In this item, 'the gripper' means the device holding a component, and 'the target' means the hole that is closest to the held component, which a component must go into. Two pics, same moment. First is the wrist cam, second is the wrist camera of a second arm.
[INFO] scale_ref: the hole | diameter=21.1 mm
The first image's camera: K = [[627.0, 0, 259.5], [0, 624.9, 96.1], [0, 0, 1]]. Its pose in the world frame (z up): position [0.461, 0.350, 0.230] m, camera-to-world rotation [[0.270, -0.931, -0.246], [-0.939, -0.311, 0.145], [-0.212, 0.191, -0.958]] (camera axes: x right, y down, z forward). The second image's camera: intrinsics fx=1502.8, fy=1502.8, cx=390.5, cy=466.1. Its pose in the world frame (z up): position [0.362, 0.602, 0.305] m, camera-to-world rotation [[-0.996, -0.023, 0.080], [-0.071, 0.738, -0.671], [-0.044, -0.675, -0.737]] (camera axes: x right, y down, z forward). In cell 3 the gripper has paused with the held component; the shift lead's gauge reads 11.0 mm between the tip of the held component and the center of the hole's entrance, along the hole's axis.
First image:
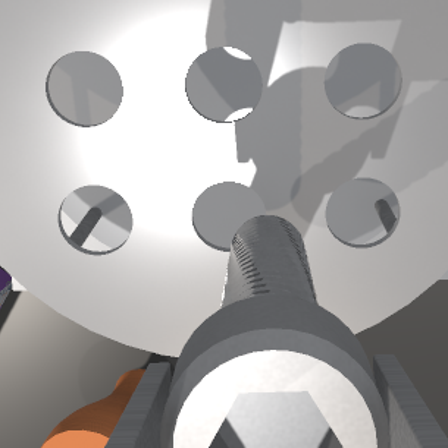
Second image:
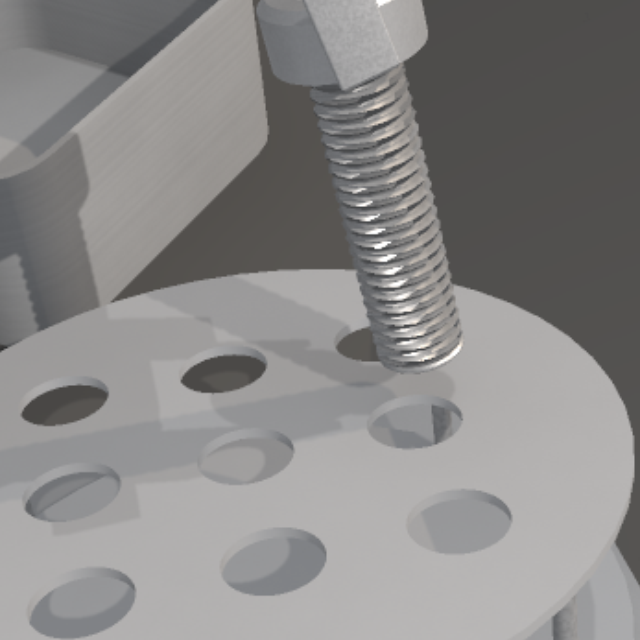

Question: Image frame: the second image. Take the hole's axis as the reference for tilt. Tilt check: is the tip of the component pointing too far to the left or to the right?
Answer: right
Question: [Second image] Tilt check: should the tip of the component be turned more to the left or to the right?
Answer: left
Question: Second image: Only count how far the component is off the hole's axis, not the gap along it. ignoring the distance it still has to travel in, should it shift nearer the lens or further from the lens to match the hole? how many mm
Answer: nearer the lens, 11.3 mm
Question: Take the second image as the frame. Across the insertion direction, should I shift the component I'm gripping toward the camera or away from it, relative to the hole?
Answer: I should shift it toward the camera.
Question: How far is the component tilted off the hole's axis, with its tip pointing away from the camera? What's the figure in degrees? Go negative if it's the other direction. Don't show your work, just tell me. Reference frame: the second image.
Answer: 1
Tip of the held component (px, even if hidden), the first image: [267, 249]
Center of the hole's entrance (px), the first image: [228, 217]
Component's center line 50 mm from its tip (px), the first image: [270, 333]
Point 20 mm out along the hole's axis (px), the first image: [225, 247]
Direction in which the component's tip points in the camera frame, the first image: [0.00, -0.07, 1.00]
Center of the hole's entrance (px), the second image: [414, 421]
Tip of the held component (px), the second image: [421, 350]
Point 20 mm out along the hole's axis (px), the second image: [406, 342]
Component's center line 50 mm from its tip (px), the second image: [372, 144]
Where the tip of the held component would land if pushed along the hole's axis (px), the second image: [425, 392]
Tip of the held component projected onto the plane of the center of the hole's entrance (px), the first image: [266, 233]
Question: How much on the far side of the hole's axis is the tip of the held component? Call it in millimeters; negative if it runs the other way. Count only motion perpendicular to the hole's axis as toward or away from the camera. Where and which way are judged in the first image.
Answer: 4.3
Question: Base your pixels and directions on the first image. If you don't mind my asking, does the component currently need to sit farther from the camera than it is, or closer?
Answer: closer
